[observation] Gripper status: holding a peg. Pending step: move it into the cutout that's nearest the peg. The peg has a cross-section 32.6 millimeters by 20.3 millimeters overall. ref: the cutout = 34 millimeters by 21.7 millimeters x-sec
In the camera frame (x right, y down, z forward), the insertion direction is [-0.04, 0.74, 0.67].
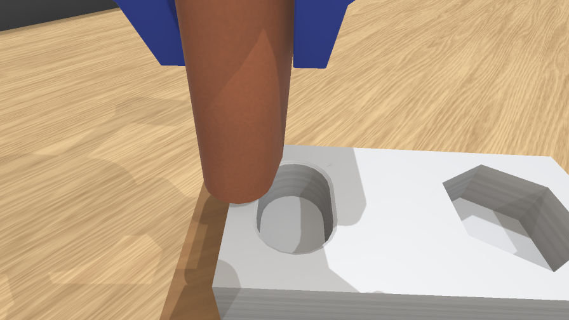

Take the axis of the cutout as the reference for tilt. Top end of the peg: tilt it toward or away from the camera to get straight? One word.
away

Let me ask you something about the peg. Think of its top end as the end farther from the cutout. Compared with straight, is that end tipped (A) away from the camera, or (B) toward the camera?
B

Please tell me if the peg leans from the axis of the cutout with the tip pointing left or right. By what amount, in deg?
2° left

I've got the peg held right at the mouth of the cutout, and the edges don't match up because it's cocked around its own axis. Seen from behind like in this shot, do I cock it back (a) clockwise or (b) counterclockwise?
b

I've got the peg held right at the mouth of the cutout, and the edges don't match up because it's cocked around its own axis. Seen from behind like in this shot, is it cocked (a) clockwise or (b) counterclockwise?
a

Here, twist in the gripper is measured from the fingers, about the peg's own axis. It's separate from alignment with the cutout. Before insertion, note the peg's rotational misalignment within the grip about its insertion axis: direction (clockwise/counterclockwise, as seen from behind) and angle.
Clockwise, 12°

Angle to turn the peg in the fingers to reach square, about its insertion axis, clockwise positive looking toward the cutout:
-12°

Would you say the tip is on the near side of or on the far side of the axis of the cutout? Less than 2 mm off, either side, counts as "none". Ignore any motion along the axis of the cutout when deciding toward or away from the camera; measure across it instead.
Far side
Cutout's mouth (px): (295, 200)
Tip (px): (246, 163)
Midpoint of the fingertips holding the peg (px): (244, 51)
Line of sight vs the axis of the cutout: 41°
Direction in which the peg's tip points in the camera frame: [-0.09, 0.71, 0.69]
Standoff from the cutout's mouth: 3.7 mm
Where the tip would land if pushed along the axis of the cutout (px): (246, 171)
